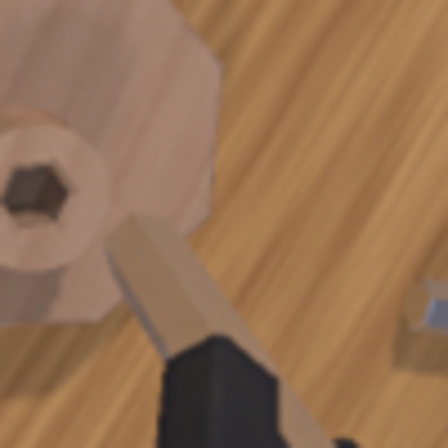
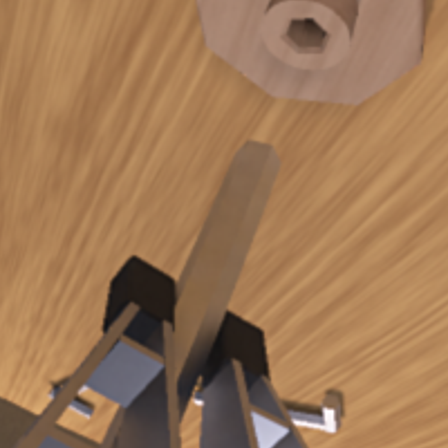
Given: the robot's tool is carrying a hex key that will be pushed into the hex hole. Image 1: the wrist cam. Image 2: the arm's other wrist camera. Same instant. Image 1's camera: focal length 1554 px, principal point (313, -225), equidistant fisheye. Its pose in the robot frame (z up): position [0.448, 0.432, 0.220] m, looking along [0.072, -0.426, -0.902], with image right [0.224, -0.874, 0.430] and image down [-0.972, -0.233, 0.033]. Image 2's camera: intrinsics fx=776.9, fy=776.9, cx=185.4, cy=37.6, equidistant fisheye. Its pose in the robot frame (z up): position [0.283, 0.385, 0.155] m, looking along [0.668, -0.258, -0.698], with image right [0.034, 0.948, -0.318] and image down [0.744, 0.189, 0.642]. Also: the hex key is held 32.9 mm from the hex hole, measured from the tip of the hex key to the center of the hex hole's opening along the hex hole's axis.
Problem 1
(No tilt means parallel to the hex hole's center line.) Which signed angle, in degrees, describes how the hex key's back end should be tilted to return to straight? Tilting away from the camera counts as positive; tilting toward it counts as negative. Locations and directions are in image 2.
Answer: +10°
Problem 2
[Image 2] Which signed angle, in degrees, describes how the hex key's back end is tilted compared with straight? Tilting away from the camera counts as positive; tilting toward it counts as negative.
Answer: -10°
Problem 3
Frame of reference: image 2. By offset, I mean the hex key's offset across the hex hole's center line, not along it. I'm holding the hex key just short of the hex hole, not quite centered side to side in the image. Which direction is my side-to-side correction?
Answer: Rightward.
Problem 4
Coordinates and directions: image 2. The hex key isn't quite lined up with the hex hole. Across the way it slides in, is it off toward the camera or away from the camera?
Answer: away
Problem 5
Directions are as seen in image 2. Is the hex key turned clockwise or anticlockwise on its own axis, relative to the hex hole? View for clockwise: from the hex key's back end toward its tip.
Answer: clockwise
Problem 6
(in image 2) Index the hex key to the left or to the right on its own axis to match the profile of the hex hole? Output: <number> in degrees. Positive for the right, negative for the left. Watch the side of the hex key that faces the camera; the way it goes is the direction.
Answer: -18
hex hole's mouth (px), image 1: (37, 199)
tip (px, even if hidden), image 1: (139, 244)
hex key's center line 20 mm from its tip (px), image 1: (195, 331)
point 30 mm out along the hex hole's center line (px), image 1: (106, 271)
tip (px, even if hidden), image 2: (259, 155)
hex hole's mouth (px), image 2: (305, 36)
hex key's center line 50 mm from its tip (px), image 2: (177, 352)
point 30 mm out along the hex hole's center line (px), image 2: (273, 132)
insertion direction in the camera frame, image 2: [0.32, -0.64, 0.70]
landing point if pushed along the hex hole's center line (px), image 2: (295, 49)
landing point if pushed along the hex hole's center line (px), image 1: (58, 168)
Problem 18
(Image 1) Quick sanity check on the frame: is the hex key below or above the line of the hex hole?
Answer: Above
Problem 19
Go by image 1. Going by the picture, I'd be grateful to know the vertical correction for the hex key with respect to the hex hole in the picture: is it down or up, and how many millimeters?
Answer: Down, 4.0 mm
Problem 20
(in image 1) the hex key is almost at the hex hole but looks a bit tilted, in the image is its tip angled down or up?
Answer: its tip is angled up.
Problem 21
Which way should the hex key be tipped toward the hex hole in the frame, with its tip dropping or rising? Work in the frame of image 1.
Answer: dropping
